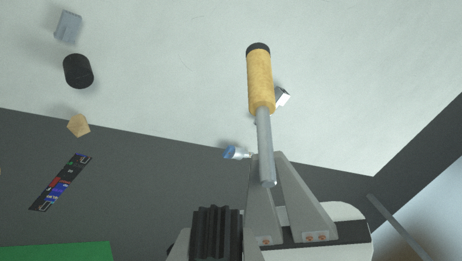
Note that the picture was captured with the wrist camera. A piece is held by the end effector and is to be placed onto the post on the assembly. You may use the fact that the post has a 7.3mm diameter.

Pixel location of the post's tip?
x=268, y=184

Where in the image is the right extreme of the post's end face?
x=275, y=184

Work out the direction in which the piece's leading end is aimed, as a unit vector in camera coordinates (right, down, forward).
[0.03, -0.79, 0.61]

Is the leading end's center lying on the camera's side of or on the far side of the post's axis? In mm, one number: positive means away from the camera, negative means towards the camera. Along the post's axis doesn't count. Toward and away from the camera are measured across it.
9.1

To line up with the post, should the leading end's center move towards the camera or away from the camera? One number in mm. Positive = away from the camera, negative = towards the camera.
-9.1

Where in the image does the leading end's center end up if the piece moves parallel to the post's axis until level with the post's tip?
x=218, y=195

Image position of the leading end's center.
x=217, y=214

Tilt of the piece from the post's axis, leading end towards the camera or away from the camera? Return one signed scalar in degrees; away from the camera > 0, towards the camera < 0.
0.1

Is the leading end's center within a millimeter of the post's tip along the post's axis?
No

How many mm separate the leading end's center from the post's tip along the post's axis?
9.6 mm

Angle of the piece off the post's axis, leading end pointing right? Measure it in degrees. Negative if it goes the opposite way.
1.6
